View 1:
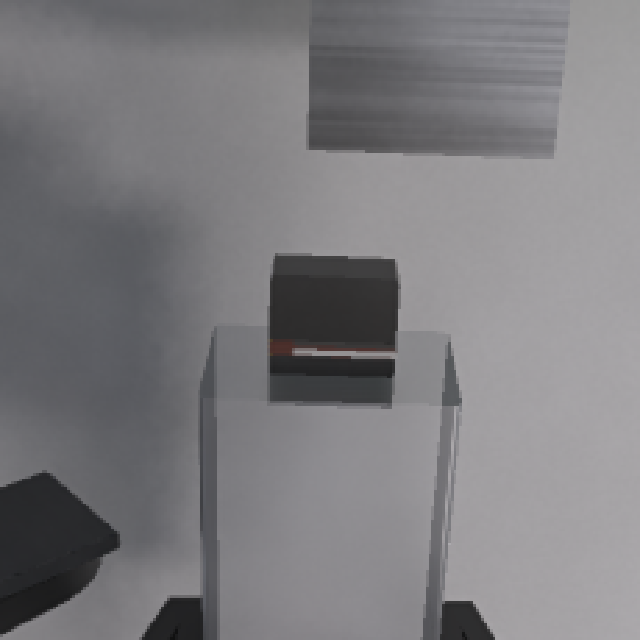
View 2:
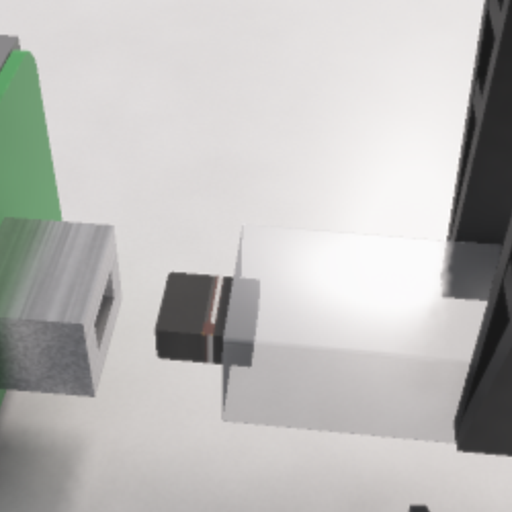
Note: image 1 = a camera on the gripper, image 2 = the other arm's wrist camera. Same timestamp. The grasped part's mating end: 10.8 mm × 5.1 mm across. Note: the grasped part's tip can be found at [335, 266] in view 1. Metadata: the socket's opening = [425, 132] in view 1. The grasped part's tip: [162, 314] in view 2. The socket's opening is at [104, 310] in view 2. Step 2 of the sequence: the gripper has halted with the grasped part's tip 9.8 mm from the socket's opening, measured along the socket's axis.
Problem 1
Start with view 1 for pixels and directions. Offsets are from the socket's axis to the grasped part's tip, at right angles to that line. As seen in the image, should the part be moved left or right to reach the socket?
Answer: Right

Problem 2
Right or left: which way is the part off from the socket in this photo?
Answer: It's off to the left.

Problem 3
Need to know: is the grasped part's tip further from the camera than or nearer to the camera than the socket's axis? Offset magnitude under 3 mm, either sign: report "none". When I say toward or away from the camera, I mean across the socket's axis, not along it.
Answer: Nearer

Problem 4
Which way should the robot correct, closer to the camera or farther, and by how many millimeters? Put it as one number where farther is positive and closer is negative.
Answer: +7.9 mm

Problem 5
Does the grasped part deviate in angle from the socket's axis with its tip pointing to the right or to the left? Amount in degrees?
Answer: Right, 0.5 degrees

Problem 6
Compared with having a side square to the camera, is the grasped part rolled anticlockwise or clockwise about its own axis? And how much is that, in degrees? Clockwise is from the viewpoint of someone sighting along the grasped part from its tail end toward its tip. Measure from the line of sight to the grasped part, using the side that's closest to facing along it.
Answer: Clockwise, 0.5 degrees
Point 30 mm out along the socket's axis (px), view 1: [407, 434]
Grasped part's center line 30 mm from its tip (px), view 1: [324, 559]
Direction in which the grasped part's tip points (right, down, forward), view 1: [0.05, -0.90, -0.44]
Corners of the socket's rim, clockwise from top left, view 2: [110, 269], [114, 297], [98, 352], [94, 324]
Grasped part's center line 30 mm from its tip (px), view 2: [397, 335]
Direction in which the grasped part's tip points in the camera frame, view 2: [-0.99, -0.09, 0.05]
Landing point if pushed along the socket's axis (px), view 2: [87, 308]
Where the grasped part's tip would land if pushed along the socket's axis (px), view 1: [338, 152]
